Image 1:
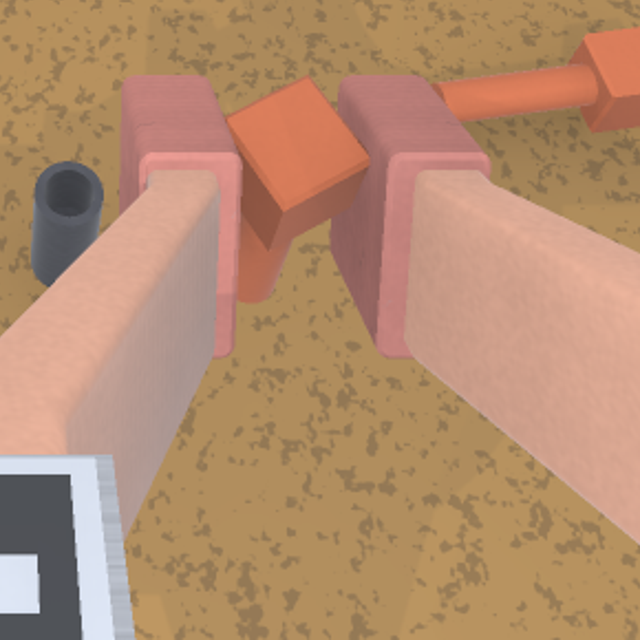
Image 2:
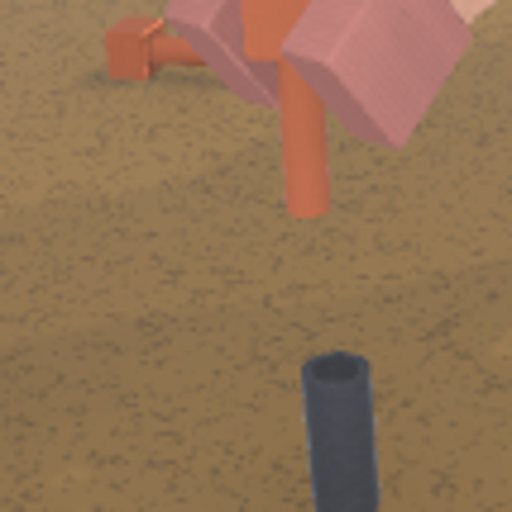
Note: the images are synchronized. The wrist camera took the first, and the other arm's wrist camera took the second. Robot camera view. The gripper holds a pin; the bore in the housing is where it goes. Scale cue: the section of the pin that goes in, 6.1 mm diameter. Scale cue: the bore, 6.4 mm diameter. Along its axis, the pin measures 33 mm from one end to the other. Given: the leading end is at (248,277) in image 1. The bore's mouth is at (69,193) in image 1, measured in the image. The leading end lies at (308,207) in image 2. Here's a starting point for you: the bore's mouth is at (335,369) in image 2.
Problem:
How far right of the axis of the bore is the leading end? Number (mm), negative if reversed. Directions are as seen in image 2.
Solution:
-1.8
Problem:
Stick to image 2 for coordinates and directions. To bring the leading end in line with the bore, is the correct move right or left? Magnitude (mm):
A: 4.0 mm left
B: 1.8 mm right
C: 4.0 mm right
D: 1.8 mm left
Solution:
B
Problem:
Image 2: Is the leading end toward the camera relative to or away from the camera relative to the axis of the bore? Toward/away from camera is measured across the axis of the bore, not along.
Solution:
Away
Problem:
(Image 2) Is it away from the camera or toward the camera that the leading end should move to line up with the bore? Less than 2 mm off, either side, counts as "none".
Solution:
Toward
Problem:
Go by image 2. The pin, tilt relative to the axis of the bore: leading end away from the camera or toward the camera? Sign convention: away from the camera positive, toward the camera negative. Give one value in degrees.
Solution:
0
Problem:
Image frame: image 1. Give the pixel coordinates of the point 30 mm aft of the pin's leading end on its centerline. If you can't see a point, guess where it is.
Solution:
(292,152)
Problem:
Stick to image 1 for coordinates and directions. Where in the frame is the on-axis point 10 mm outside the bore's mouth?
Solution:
(72,156)
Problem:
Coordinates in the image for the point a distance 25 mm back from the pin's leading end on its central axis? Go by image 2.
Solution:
(297,35)
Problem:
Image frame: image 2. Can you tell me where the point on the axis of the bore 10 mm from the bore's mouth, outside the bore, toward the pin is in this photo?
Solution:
(330,300)
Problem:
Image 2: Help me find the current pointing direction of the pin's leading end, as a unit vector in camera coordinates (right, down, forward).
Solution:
[0.01, 0.90, 0.44]
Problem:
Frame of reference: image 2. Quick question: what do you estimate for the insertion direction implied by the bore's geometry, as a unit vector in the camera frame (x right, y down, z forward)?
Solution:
[0.02, 0.90, 0.43]
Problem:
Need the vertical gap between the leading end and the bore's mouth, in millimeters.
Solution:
11.1 mm
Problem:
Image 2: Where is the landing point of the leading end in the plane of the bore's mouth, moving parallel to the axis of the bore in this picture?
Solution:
(314,279)
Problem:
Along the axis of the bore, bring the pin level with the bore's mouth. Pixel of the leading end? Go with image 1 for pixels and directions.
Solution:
(234,314)
